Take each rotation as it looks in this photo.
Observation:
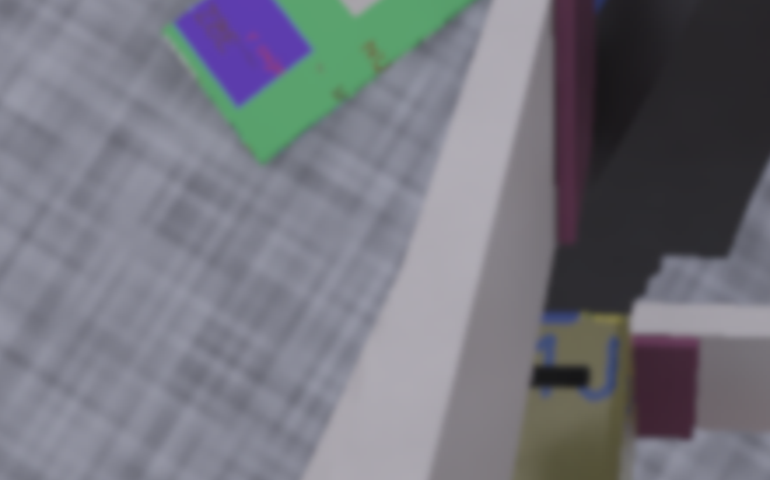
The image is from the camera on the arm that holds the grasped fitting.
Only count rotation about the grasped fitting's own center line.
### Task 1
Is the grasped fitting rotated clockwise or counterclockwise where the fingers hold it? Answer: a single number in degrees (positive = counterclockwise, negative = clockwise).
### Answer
12
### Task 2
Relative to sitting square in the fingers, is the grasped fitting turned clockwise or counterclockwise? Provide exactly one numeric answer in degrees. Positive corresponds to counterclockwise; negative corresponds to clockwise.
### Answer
12
